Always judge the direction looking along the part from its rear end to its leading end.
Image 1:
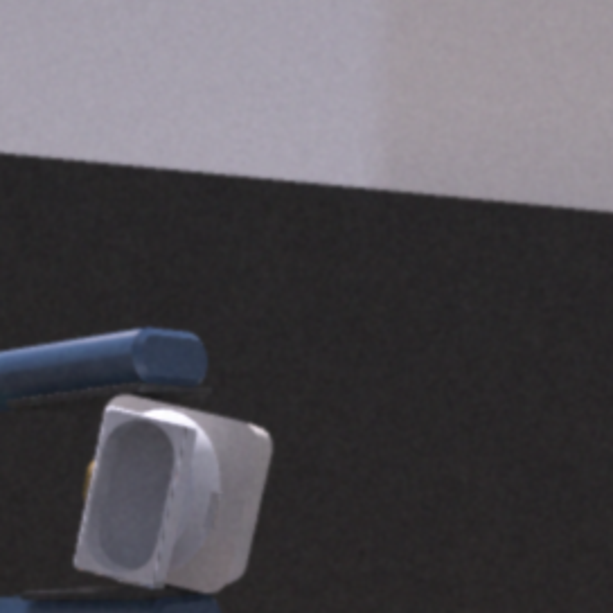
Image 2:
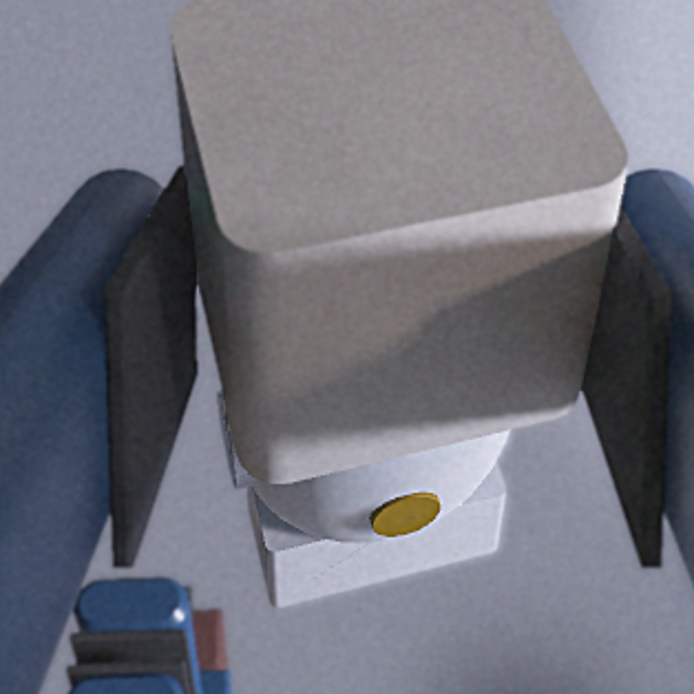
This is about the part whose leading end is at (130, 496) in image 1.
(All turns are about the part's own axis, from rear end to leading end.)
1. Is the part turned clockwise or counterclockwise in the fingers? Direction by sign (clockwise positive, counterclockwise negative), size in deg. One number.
-15.9
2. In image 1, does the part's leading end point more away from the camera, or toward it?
toward
